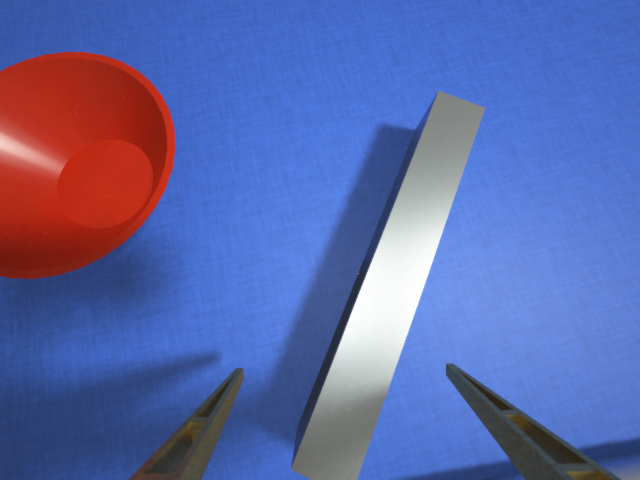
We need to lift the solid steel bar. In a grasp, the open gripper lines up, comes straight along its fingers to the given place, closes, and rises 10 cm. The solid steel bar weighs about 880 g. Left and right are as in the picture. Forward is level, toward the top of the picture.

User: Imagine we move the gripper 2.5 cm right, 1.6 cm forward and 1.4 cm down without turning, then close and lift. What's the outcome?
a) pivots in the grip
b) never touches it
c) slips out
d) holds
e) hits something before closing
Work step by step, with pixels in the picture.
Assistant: Open fingertips: [309, 325] and [482, 322]
Their height above the table: 1.0 cm
Way in: clear.
The fingers overlap it by 2.1 cm from their tips.
Width at the pads: 2.6 cm
Once gripped, the pads press on it about 20° from head-on.
Weight: about 880 g
Center of mass: [391, 267]
That's more twist than the pads can resist.
Answer: a

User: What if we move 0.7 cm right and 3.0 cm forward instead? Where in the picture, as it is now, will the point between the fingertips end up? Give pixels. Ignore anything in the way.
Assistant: [360, 294]

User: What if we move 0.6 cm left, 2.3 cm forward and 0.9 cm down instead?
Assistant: [329, 310]

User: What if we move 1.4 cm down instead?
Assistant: [342, 362]

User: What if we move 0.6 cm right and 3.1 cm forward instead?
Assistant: [358, 290]

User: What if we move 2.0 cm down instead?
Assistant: [340, 359]
